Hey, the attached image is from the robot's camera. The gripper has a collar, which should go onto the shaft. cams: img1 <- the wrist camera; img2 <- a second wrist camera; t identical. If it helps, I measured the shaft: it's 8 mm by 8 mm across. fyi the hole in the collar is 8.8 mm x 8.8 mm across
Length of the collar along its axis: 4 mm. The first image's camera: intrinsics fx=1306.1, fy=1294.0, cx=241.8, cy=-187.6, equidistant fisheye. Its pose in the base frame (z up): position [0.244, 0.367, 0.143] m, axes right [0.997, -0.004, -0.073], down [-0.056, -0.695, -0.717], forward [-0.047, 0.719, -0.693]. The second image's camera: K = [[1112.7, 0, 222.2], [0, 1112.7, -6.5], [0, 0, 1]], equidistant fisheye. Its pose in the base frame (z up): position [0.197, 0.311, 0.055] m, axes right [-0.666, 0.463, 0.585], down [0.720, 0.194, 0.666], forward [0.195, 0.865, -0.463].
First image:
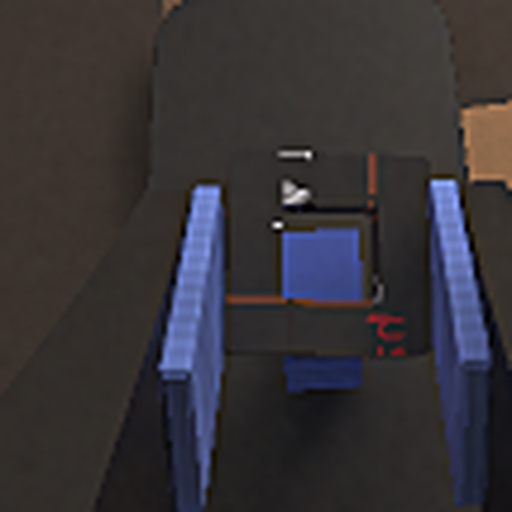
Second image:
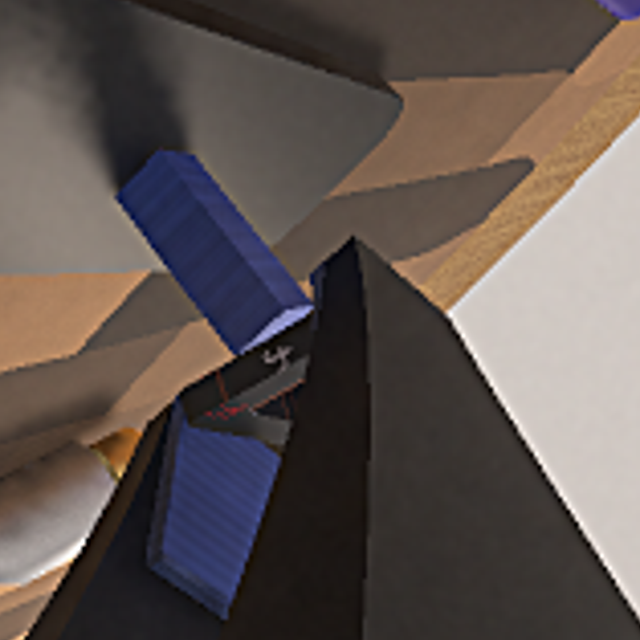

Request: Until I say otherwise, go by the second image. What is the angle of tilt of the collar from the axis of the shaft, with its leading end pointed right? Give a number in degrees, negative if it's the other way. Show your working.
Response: Leading end at (292, 366)
10 mm back along its center line: (322, 448)
If it were straight, that would be at (349, 438)
The difference has a component of 27.6 px left
At about 9.57 px/mm, that's 27.6 / 9.57 = 2.9 mm
Its tail end leans asin(2.9 / 10) = 17° that way, so its leading end points right
Answer: 17

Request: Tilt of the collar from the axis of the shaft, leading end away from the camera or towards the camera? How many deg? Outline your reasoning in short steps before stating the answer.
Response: If it were straight, the collar would be seen about 80° from end-on
It's seen about 68° from end-on
Its tail end leans 80 - 68 = 12° towards the camera, so its leading end points away from the camera
Answer: away, 12°

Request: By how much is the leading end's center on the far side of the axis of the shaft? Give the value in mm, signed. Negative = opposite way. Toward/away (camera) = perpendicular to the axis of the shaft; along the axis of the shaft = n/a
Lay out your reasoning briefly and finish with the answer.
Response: The second image: leading end at (292, 366), shaft at (275, 331)
The first image: leading end at (323, 258), shaft at (318, 267)
Let g be the gap along the axis, d the offset away from the second image's camera, and s the offset to the right in the second image
s ≈ -1.0 mm
In the second image it looks 4.2 mm out along the axis: 0.98 g + 0.22 d = 4.2
In the first image it looks 0.8 mm out along the axis: 0.44 g + 0.83 d + 0.36 s = 0.8
Solving: g = 4.5 mm, d = -1.0 mm
Answer: -1.0

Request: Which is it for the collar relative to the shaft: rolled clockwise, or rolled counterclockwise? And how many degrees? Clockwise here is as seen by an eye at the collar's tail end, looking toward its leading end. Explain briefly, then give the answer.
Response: Across its leading end, its midline runs from (226, 404) to (362, 325)
Matched to the shaft, that would run from (227, 405) to (361, 325)
So it's rolled about 1° clockwise
Answer: clockwise, 1°

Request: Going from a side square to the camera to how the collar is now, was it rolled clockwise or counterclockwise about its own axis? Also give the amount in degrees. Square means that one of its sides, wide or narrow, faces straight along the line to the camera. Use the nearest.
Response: counterclockwise, 27°
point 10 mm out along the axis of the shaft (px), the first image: (315, 219)
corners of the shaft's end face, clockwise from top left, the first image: (275, 232), (358, 228), (362, 302), (277, 306)
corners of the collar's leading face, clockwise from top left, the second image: (174, 391), (316, 307), (403, 341), (272, 416)
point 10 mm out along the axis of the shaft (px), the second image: (331, 401)
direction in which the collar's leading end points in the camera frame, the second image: [-0.28, -0.69, 0.66]
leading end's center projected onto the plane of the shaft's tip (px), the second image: (267, 335)
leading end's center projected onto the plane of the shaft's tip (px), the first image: (324, 279)
